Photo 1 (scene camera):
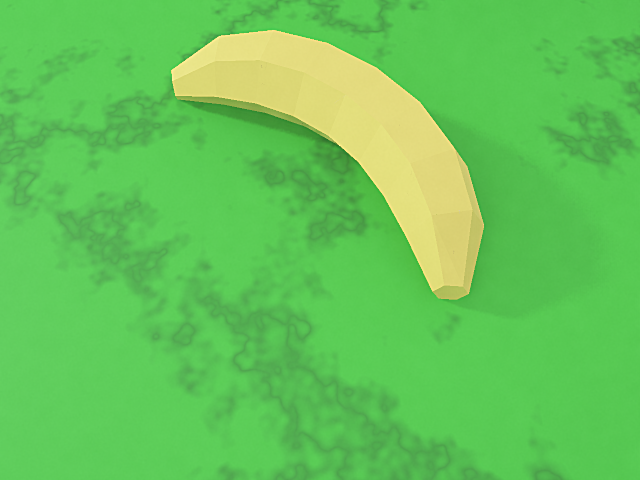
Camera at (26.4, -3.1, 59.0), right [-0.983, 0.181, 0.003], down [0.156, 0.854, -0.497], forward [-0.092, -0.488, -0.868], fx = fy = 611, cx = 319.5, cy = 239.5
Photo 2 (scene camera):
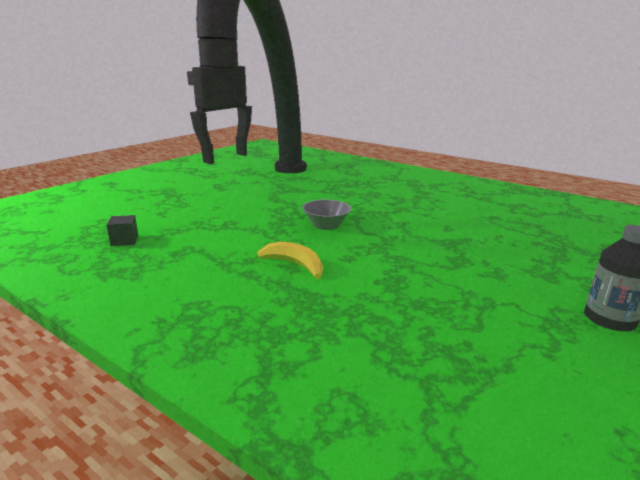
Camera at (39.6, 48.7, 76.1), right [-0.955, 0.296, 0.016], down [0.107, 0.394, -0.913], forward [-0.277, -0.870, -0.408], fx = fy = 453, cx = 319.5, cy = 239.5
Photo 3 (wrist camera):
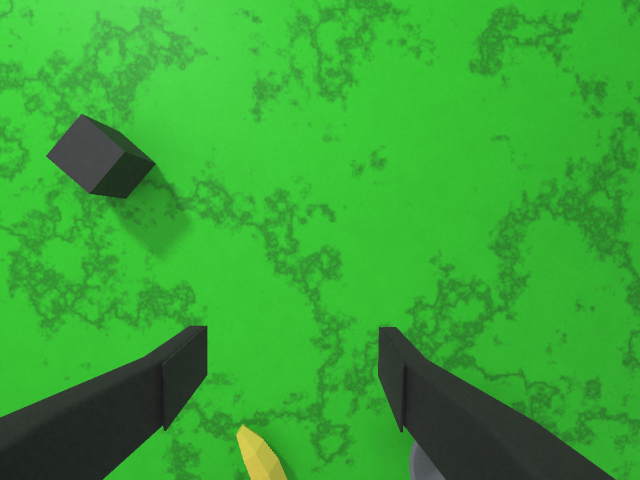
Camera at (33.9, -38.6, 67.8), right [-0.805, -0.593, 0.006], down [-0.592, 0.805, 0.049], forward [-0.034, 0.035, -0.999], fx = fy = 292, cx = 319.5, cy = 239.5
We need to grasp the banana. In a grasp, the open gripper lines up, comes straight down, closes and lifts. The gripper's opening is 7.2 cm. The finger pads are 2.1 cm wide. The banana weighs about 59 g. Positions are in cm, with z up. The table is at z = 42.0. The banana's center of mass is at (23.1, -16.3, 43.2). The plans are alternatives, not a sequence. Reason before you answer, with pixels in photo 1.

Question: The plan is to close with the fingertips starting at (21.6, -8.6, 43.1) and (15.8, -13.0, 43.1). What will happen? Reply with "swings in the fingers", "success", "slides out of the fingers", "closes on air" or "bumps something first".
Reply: Open fingertips: (456, 328) and (590, 172)
Their height above the table: 1.1 cm
Way in: clear.
The fingers overlap it by 0.2 cm from their tips.
They meet a corner or a slope.
That's too steep for friction to hold.
Answer: slides out of the fingers

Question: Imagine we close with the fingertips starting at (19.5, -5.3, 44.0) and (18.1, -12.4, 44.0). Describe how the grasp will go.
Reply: Open fingertips: (586, 426) and (535, 181)
Their height above the table: 2.0 cm
Way in: clear.
Between the pads: nothing. They close 0.9 cm to the side of it.
Answer: The fingers miss it, and close on air.

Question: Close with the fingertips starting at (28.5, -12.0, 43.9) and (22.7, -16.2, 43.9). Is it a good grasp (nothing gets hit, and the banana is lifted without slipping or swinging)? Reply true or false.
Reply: Open fingertips: (189, 248) and (360, 108)
Their height above the table: 1.9 cm
Way in: a finger hits the banana at (354, 86).
Answer: false
